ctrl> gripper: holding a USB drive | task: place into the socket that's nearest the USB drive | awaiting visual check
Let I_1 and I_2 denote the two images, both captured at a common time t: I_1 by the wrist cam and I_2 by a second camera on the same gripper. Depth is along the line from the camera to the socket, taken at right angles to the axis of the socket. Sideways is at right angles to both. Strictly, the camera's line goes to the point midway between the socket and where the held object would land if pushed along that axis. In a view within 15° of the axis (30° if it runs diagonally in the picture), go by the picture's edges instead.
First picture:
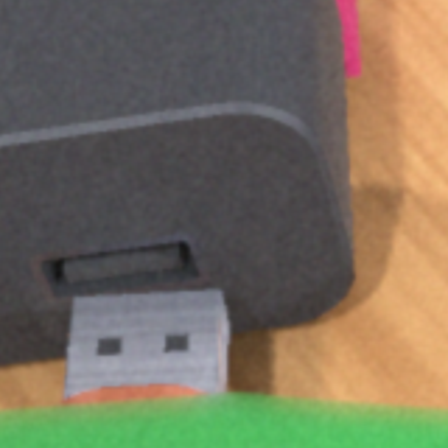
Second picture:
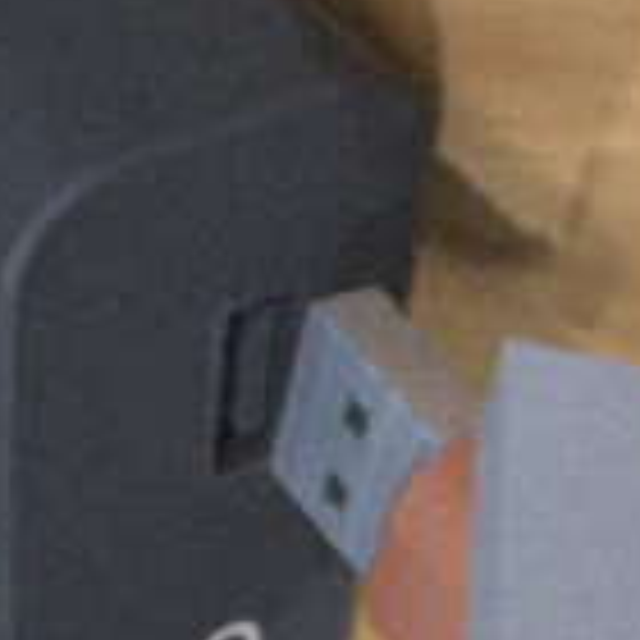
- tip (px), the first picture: [151, 310]
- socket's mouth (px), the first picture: [120, 269]
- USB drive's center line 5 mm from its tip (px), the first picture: [148, 356]
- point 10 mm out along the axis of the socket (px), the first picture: [116, 365]
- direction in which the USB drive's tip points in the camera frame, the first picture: [-0.04, -0.79, 0.61]
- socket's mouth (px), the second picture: [254, 384]
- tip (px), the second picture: [320, 377]
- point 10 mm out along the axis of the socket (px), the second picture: [364, 496]
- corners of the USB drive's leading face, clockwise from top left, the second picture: [307, 300], [376, 282], [331, 448], [265, 468]
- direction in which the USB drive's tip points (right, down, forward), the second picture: [-0.60, -0.68, 0.43]
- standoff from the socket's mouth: 3.1 mm
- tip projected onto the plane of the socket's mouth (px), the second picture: [286, 343]
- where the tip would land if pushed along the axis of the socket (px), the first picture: [152, 281]

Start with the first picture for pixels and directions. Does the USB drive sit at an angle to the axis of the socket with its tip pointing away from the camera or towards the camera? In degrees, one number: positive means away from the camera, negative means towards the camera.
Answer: 2

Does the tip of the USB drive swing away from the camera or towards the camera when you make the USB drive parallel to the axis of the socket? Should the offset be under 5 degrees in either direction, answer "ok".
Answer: ok

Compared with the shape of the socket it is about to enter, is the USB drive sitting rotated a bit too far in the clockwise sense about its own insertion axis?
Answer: Yes

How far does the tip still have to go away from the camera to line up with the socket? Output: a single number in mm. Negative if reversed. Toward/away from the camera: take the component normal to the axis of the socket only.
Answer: -1.2

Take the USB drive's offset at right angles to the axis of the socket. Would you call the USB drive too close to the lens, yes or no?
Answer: No
